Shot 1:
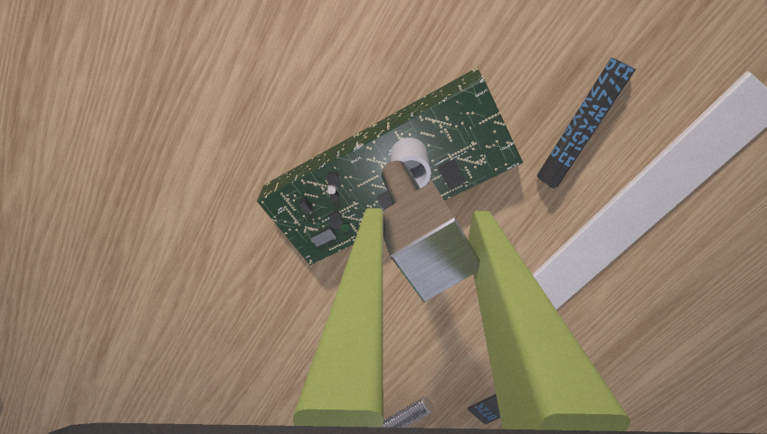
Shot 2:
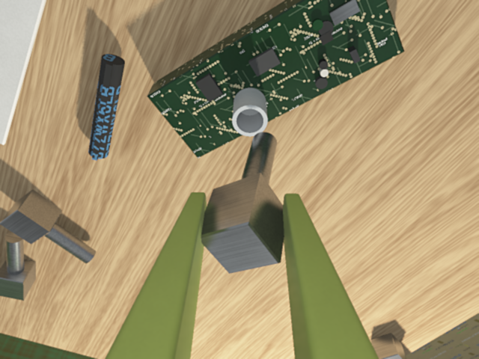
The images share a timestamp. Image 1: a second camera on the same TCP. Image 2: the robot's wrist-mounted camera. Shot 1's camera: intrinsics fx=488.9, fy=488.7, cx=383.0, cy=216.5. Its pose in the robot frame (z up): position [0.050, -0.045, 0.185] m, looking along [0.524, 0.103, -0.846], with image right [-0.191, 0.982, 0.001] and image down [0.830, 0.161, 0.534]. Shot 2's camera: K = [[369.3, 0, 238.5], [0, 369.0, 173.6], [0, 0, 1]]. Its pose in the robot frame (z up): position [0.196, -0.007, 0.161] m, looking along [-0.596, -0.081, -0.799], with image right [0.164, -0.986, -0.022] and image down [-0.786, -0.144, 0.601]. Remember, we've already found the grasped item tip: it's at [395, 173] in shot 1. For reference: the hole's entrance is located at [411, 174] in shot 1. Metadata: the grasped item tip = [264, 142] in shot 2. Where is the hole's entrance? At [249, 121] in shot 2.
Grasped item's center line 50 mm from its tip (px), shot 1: [435, 256]
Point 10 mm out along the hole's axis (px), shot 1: [412, 187]
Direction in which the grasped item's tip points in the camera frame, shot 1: [-0.17, -0.48, 0.86]
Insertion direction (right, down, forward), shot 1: [0.00, -0.53, 0.85]
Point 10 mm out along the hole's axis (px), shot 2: [249, 134]
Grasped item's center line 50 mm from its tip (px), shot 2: [239, 242]
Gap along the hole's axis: 8.7 mm
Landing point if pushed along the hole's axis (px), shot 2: [263, 130]
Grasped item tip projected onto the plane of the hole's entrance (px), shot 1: [395, 162]
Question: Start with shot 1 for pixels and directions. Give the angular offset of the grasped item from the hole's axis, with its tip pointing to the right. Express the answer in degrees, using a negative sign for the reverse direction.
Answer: -10
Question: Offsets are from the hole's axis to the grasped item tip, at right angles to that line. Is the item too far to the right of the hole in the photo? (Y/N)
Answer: N
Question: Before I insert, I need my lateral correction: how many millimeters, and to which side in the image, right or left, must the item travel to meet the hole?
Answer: 5.2 mm, right
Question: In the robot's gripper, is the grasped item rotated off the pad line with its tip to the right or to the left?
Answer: Left
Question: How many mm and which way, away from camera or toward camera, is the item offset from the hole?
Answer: 5.0 mm toward the camera.
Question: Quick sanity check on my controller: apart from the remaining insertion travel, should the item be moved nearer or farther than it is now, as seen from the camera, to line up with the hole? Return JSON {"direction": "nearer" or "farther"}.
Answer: {"direction": "farther"}
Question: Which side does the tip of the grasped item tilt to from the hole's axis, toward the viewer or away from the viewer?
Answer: Away
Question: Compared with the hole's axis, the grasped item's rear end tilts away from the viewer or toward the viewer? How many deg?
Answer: Toward, 2°
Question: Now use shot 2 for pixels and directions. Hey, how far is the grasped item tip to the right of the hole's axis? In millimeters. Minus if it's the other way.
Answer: 5.5
